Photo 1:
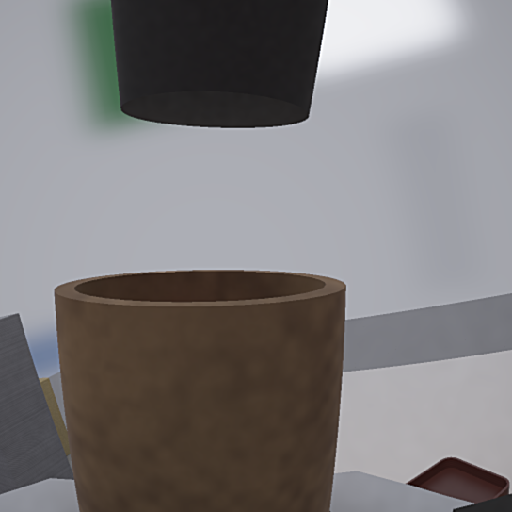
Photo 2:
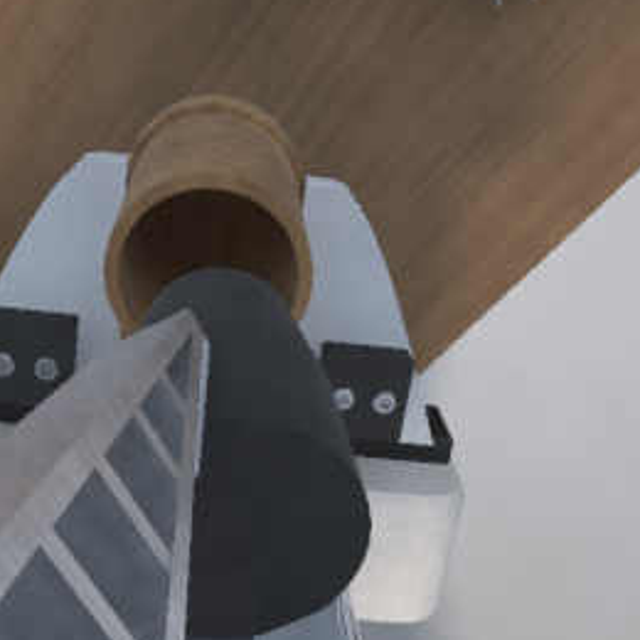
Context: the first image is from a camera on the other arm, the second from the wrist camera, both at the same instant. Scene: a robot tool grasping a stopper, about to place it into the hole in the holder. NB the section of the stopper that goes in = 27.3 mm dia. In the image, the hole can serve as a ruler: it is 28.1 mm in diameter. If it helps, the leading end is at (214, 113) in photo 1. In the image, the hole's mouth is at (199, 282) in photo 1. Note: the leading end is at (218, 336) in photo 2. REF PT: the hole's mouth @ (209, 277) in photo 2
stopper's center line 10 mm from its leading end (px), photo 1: (218, 30)
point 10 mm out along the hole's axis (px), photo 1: (198, 193)
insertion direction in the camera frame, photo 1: [0.01, 0.99, 0.12]
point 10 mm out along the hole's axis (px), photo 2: (207, 302)
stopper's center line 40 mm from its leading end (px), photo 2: (228, 520)
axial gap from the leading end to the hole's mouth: 19 mm
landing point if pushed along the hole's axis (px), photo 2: (220, 287)
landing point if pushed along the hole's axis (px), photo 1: (217, 283)

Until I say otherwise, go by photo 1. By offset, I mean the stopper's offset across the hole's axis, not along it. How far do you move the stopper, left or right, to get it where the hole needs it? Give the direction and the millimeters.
2 mm left

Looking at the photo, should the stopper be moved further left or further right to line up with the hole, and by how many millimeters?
Further left, 2 mm

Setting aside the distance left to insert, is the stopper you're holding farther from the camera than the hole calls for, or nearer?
Nearer

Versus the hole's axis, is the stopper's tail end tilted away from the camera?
no

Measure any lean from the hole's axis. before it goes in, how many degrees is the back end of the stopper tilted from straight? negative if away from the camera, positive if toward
+4°

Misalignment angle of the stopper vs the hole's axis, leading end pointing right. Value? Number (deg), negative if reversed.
-3

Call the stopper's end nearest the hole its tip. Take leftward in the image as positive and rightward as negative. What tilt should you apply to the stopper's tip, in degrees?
-3°

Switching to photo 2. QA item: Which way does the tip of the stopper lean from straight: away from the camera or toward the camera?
The tip leans 4° toward the camera.
